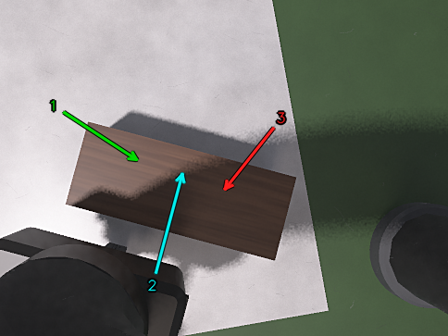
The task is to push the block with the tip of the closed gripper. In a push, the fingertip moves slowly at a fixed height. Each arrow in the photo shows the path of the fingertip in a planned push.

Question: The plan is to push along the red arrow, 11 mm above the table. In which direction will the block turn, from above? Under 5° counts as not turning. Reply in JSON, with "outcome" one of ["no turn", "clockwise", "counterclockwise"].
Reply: {"outcome": "clockwise"}
